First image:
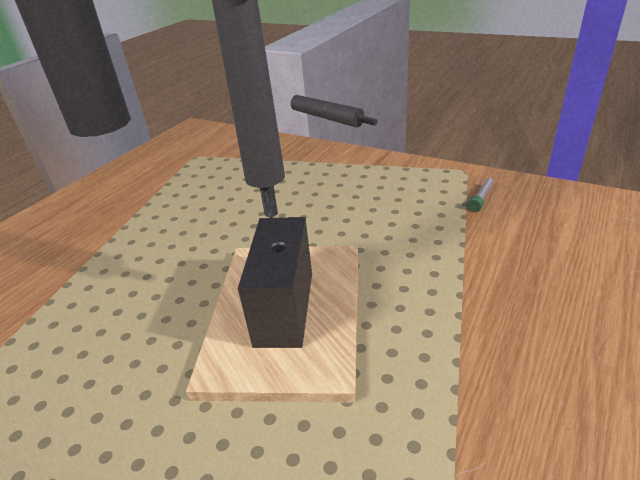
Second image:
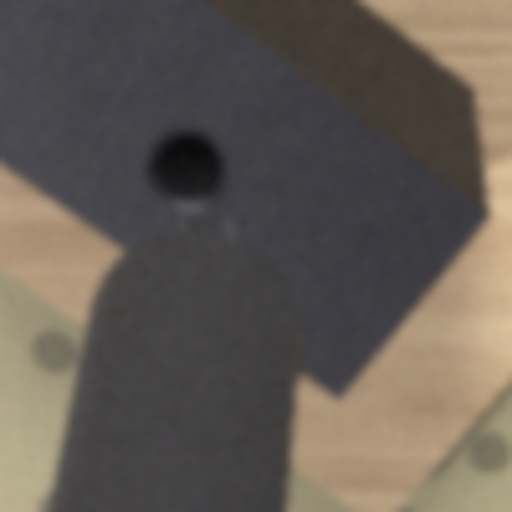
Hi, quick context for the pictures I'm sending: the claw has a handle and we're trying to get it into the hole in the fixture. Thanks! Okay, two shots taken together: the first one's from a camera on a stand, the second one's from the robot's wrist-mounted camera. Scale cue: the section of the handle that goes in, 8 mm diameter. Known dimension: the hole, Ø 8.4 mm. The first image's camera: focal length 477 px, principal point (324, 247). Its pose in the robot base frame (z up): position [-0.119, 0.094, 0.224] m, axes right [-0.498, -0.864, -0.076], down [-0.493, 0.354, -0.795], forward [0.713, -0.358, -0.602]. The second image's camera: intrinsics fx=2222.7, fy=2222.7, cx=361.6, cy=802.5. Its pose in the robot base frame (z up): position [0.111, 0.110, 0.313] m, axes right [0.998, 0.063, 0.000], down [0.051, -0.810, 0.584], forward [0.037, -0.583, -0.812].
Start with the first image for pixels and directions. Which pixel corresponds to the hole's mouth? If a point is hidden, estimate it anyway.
(278, 247)
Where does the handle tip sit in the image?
(271, 213)
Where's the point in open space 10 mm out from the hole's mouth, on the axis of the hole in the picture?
(276, 233)
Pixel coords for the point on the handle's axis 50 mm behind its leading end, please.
(257, 131)
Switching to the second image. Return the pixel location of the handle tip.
(208, 245)
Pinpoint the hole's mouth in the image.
(189, 170)
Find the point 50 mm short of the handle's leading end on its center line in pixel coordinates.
(177, 452)
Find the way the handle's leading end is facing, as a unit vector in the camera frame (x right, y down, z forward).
[0.00, -0.58, 0.81]
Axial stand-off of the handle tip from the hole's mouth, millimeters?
21.7 mm
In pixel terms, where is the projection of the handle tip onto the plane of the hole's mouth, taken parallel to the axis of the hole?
(218, 175)
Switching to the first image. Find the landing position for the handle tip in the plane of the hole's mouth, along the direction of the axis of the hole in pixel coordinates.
(276, 244)
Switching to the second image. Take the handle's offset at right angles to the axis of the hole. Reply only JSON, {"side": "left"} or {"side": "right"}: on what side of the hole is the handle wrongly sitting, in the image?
{"side": "right"}
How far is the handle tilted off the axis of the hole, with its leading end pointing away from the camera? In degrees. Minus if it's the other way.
0
